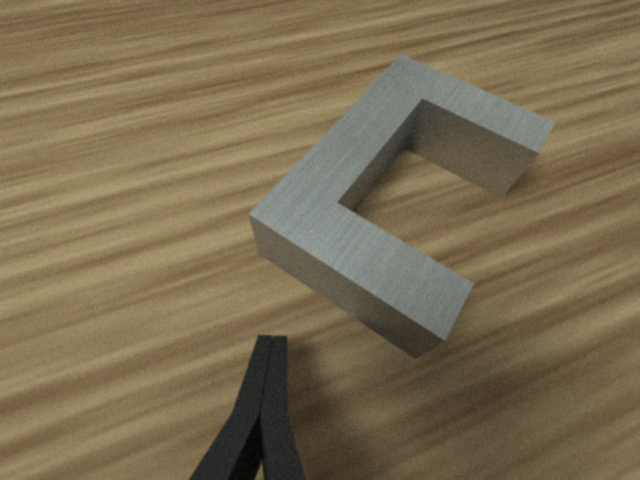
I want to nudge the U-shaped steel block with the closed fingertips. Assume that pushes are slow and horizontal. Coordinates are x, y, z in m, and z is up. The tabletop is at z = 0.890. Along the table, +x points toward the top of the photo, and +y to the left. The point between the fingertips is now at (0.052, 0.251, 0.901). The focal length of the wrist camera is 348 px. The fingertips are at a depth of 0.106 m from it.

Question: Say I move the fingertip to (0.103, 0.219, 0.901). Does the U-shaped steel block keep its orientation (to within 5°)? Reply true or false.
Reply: true
